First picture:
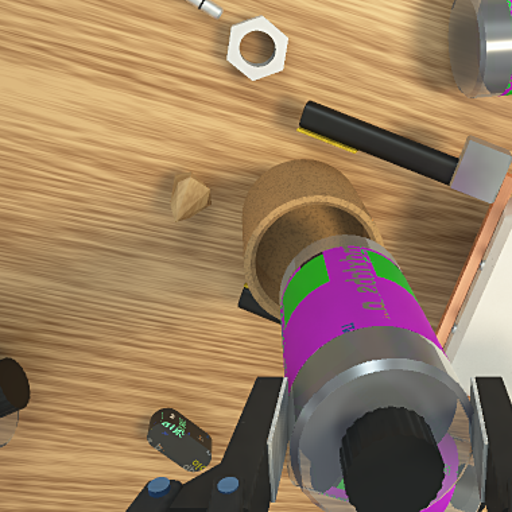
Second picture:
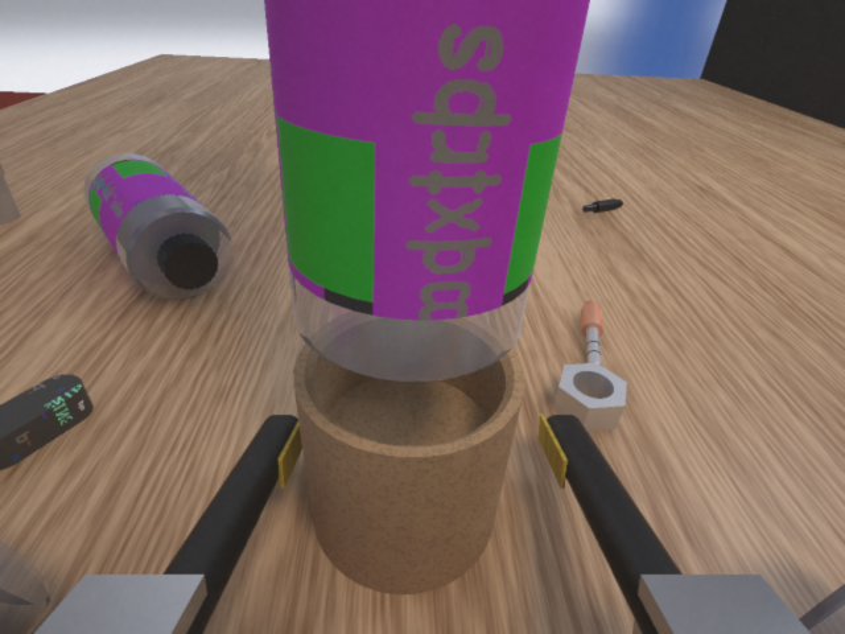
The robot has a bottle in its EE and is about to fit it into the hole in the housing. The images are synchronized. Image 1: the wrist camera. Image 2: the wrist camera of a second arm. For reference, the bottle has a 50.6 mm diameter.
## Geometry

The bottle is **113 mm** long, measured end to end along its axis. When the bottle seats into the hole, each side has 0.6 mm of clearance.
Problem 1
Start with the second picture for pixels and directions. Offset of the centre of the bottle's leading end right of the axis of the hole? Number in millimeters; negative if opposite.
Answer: -1.0

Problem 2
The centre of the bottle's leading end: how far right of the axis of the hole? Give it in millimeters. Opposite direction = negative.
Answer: -1.0

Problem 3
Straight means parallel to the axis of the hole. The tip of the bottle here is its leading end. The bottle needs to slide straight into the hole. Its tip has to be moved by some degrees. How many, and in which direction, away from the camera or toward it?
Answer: 2.6 degrees, away from the camera.

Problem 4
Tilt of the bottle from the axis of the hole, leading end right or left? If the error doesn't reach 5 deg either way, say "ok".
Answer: ok

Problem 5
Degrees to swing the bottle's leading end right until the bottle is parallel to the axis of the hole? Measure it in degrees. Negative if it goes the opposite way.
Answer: +1.0

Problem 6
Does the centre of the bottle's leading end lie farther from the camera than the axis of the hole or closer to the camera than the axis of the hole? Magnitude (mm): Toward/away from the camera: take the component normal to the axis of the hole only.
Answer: closer, 8.8 mm

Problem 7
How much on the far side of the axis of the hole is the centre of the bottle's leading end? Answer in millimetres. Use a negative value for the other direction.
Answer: -8.8
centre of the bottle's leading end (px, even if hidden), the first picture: (342, 291)
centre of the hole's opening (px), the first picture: (316, 262)
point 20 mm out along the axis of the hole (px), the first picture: (321, 282)
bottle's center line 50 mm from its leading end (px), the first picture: (359, 352)
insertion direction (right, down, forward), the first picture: [-0.22, -0.29, 0.93]
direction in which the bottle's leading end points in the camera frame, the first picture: [-0.19, -0.26, 0.95]
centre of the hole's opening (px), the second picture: (410, 364)
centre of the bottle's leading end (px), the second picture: (408, 315)
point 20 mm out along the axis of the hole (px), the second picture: (413, 302)
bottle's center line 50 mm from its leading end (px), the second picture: (422, 71)
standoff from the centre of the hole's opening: 22.4 mm
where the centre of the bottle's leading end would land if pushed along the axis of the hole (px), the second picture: (405, 387)
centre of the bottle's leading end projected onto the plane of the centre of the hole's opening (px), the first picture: (334, 269)
